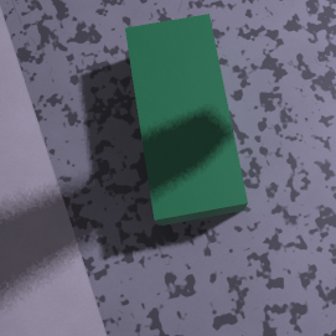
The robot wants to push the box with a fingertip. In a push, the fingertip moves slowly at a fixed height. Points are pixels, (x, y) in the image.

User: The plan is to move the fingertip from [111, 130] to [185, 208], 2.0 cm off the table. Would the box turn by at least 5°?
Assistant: Yes
